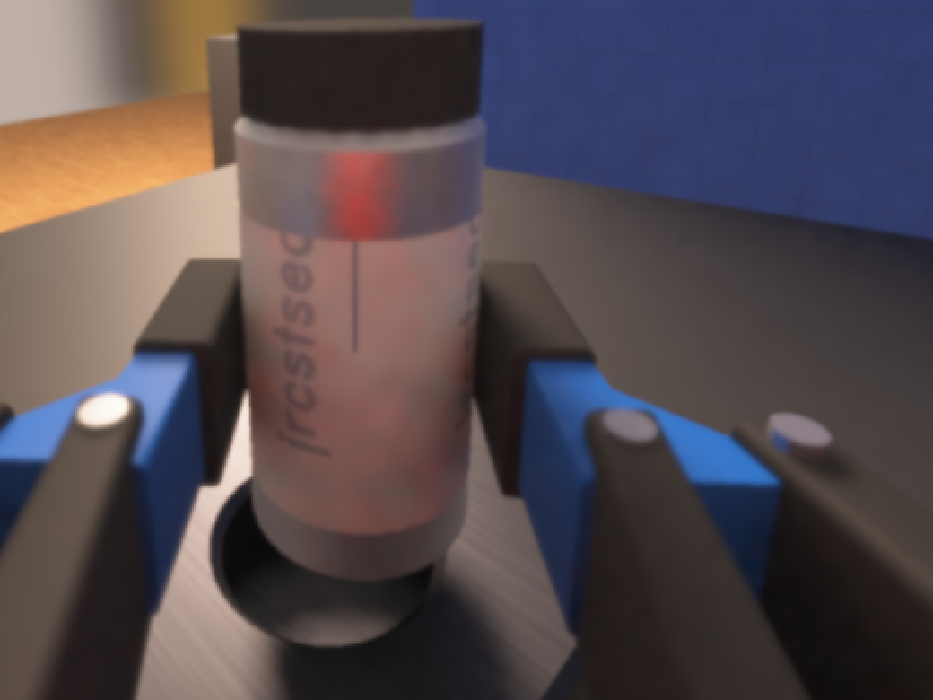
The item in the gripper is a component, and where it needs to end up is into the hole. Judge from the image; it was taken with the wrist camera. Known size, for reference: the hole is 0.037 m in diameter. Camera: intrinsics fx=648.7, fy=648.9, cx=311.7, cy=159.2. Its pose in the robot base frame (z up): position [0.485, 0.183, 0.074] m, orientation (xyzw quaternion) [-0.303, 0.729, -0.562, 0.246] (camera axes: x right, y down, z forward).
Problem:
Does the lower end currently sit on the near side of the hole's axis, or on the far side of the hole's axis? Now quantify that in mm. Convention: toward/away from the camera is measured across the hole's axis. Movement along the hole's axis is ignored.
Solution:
Near side, 1.2 mm

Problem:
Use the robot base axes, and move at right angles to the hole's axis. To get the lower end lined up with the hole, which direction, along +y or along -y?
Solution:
+y

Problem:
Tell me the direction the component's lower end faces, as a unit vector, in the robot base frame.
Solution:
[0.00, 0.00, -1.00]

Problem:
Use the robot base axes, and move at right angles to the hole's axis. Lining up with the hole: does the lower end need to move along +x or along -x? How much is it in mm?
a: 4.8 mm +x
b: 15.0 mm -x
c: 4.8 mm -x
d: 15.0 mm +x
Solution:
a

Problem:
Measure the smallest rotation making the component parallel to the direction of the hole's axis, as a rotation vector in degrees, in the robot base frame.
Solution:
[0, 0, 0]

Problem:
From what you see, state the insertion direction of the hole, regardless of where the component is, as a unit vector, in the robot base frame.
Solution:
[0.00, 0.00, -1.00]

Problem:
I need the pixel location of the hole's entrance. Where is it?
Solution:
[327, 533]

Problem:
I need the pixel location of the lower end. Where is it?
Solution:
[358, 497]

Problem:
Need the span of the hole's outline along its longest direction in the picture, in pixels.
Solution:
214 px

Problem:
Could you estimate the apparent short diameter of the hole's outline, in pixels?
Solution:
174 px

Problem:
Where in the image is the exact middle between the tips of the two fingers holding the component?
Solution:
[358, 319]

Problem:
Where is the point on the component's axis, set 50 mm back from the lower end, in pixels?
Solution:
[358, 217]

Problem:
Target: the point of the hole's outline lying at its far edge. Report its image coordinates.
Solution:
[328, 459]

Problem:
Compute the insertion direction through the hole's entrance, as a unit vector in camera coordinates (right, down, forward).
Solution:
[0.02, 0.97, 0.25]

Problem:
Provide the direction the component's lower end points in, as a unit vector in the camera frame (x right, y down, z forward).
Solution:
[0.02, 0.97, 0.25]

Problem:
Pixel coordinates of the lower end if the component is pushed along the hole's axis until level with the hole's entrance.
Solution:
[358, 539]
